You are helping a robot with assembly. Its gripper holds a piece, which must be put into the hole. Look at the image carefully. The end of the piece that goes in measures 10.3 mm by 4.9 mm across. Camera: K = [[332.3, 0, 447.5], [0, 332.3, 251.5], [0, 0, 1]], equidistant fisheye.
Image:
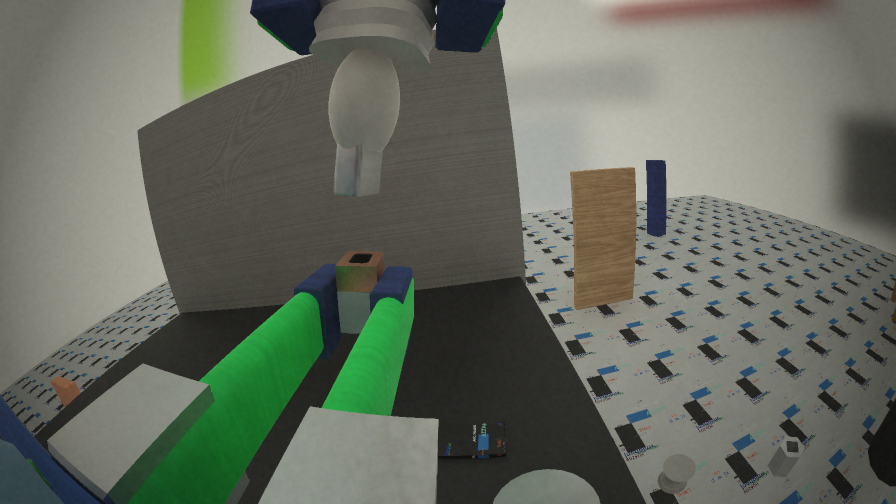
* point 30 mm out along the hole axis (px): (359, 168)
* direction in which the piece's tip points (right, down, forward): [-0.11, 0.96, 0.24]
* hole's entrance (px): (361, 258)
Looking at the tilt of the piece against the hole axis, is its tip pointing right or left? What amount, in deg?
left, 4°
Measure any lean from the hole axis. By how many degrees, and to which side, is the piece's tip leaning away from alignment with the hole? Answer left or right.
4 degrees, left
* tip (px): (357, 193)
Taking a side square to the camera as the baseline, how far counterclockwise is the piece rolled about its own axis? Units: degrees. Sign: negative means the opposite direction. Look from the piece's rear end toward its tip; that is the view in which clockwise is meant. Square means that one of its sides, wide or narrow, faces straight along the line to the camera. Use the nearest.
-25
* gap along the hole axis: 26 mm
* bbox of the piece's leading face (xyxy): [332, 191, 379, 197]
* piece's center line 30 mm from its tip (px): (376, 30)
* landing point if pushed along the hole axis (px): (362, 327)
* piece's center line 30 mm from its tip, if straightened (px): (364, 30)
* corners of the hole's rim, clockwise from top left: (355, 253), (372, 253), (367, 263), (348, 262)
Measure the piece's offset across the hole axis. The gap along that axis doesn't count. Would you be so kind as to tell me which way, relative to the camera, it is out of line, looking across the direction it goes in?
Toward the camera
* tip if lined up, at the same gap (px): (359, 181)
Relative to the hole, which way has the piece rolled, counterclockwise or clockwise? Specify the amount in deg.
clockwise, 14°
